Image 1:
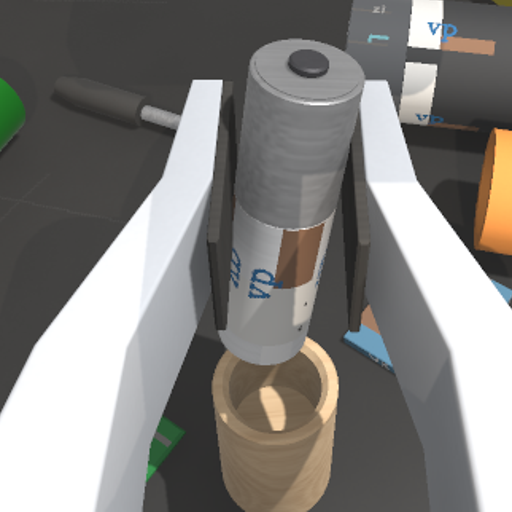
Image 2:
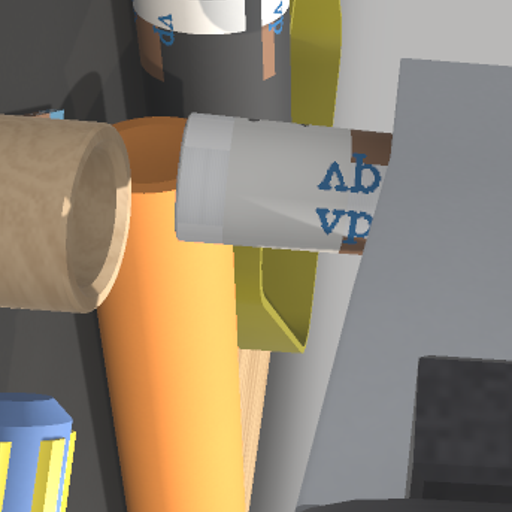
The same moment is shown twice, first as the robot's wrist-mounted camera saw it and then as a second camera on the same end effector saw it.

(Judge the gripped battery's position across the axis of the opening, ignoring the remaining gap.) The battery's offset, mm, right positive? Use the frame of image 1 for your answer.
-2 mm
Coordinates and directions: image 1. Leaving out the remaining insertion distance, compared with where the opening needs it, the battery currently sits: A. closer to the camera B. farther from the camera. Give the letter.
B
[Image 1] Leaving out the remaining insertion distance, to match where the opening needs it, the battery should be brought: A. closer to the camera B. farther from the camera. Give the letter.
A
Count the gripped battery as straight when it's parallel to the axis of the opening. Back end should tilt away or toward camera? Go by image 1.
toward
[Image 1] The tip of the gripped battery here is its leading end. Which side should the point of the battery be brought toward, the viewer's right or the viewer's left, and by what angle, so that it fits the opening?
The viewer's right, 7.5°
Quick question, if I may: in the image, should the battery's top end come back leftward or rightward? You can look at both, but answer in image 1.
It should come back 7.5° leftward.
